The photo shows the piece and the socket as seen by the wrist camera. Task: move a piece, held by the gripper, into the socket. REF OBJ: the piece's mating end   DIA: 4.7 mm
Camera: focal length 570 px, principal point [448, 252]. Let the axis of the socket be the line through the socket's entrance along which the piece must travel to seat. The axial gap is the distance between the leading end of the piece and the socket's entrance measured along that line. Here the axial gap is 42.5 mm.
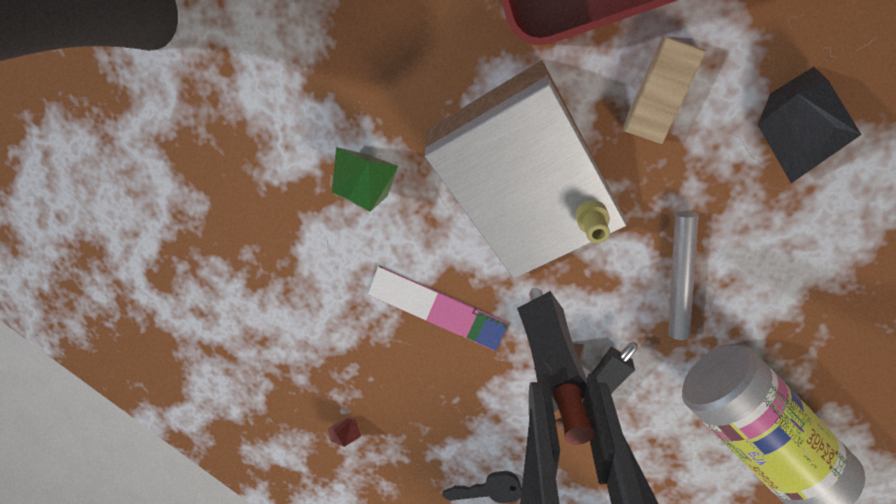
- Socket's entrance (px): [598, 234]
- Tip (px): [534, 290]
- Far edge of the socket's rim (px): [599, 239]
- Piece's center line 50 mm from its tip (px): [571, 410]
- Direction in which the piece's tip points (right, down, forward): [-0.07, -0.58, 0.81]
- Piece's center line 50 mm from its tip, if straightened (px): [553, 411]
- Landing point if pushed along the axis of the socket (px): [523, 222]
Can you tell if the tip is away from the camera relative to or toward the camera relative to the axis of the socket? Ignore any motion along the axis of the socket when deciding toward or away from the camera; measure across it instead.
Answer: Toward
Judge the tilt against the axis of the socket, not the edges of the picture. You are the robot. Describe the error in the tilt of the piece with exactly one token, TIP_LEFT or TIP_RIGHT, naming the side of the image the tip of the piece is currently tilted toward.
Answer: TIP_LEFT
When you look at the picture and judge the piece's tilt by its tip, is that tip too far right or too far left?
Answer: The tip is too far left.
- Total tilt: 5°
